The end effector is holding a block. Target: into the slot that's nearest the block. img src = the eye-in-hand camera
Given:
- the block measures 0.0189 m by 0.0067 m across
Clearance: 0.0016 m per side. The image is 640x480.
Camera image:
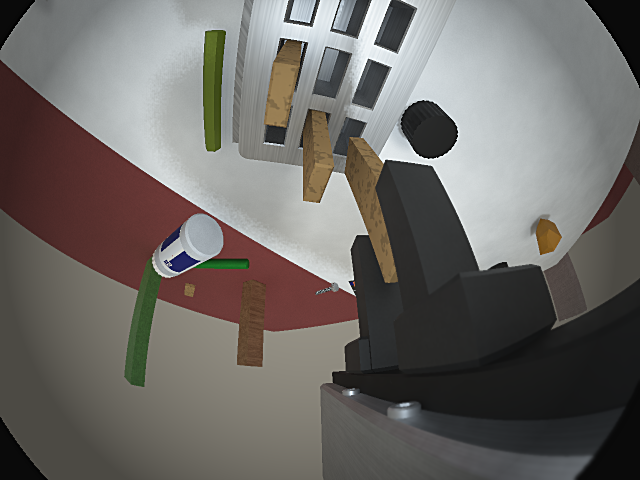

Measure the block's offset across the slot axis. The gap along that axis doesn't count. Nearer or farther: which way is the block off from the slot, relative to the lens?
Farther
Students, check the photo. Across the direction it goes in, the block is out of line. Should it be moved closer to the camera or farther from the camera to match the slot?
Closer
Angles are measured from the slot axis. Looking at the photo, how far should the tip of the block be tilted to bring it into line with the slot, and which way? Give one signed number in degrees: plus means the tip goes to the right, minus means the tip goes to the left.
7°
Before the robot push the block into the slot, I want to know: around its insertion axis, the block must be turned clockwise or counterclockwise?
Clockwise
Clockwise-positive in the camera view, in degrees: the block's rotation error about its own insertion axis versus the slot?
-10°
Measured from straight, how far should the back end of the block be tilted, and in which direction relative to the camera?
11°, away from the camera
